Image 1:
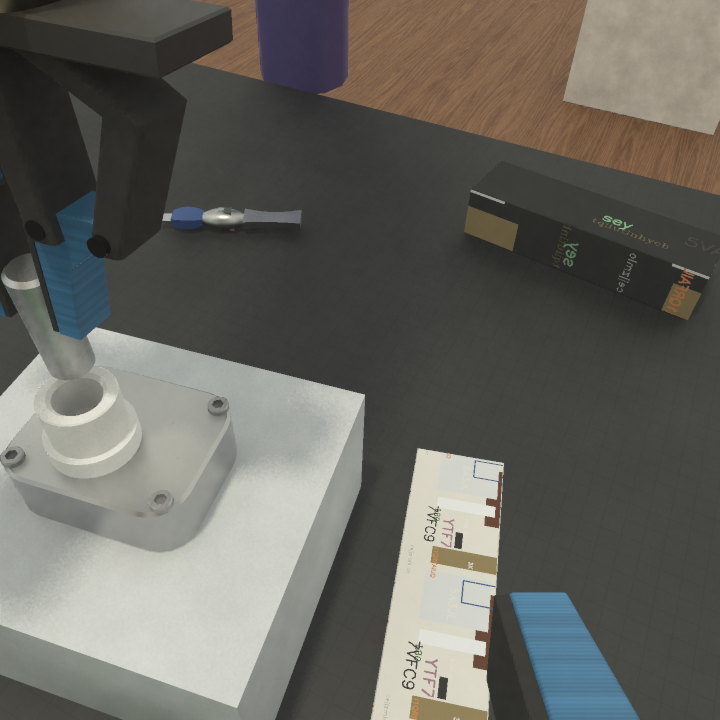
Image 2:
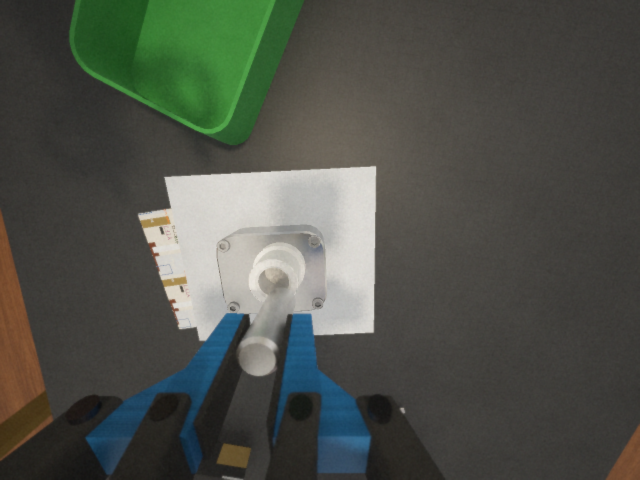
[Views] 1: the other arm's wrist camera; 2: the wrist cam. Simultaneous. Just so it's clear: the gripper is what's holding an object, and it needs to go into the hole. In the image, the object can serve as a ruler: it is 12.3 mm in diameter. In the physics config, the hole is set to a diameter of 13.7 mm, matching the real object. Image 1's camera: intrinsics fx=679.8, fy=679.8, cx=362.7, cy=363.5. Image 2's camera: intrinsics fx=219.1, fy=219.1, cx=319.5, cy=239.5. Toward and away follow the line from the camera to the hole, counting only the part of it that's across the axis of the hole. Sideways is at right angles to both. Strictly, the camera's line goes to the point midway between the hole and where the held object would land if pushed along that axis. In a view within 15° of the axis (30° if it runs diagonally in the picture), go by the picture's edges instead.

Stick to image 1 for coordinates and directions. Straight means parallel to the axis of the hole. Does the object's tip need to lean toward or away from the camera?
It needs to lean toward the camera.
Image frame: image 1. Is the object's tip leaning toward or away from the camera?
It's leaning away from the camera.
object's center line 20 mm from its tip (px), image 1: (49, 314)
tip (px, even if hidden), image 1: (73, 365)
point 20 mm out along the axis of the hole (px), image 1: (53, 340)
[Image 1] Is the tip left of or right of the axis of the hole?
right
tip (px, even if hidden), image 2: (281, 299)
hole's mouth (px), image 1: (76, 393)
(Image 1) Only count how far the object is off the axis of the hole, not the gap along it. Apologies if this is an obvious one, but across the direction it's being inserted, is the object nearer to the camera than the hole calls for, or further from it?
further
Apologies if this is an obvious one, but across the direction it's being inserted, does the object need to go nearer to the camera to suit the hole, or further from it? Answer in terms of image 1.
nearer
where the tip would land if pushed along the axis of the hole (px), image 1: (76, 374)
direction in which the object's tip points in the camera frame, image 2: [0.02, -0.18, 0.98]
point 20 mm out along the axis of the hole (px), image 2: (261, 308)
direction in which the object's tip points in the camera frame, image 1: [-0.03, 0.64, 0.77]
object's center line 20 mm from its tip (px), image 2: (270, 326)
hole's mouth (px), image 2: (273, 283)
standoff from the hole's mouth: 4 mm
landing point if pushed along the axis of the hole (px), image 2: (283, 295)
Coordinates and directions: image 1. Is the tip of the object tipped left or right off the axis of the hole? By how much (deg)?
2 degrees right
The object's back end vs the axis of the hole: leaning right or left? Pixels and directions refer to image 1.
left
